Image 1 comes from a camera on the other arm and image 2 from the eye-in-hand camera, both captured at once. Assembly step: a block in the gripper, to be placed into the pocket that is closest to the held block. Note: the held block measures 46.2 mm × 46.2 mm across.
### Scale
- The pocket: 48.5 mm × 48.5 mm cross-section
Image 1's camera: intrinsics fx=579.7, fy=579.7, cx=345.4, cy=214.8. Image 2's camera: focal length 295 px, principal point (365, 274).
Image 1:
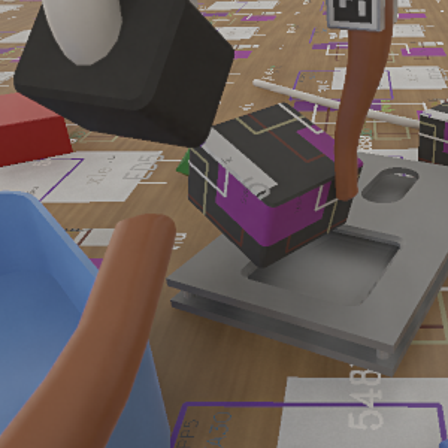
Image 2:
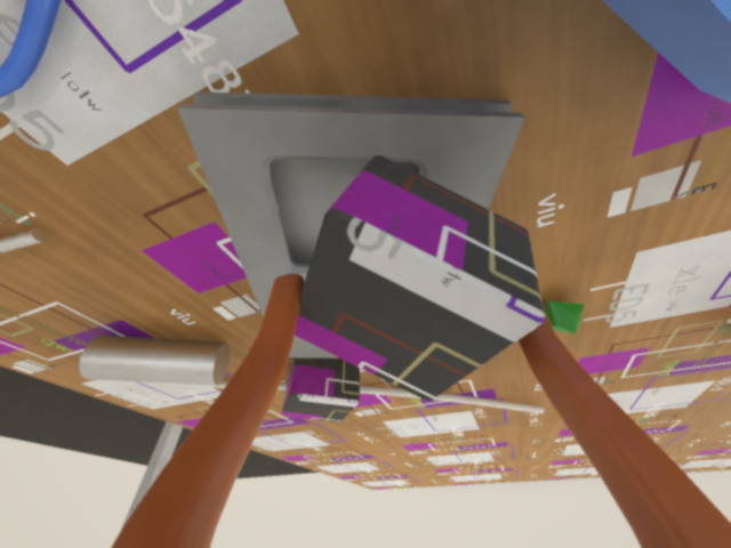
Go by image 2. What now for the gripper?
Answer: Swing the block's tail end 17° right and 8° away from the camera, pivoting on its leading end. Twist it 18° counterclockwise, as seen from its tail end. Move the block 22.7 mm left and 3.2 mm away from the camera. Then guide it straight in.
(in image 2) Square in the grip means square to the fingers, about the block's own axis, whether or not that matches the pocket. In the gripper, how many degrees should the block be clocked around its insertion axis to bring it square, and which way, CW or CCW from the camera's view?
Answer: 19° CCW
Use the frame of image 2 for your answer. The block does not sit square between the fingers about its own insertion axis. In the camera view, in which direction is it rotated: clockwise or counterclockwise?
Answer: Clockwise
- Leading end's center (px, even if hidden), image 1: (268, 210)
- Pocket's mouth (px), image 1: (326, 256)
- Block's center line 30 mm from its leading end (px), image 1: (278, 150)
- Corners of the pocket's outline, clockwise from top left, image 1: (242, 273), (302, 217), (403, 239), (355, 305)
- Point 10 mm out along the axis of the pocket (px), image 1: (325, 234)
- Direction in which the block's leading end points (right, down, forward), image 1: [-0.21, 0.72, 0.66]
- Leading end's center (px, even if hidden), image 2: (414, 252)
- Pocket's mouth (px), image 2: (346, 226)
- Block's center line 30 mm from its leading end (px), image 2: (391, 324)
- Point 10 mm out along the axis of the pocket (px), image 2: (344, 244)
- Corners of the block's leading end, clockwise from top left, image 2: (376, 154), (528, 231), (441, 321), (332, 267)
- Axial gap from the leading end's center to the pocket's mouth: 18.7 mm
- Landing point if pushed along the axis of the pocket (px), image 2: (408, 216)
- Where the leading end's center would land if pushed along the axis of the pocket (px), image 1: (272, 250)
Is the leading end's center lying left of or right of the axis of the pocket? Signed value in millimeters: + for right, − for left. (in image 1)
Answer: -21.7
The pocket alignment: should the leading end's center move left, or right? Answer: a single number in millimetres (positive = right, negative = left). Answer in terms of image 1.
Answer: 21.7
